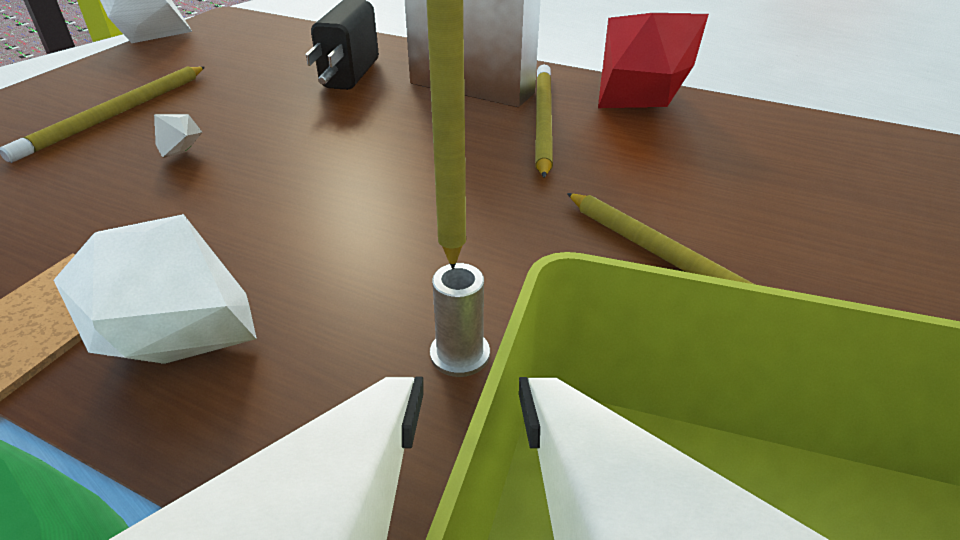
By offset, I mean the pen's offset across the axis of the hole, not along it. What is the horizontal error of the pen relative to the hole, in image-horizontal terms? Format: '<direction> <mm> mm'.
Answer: left 1.5 mm

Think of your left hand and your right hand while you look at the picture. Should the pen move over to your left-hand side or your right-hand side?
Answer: It should move over to the right-hand side.

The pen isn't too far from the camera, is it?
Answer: Yes, it is.
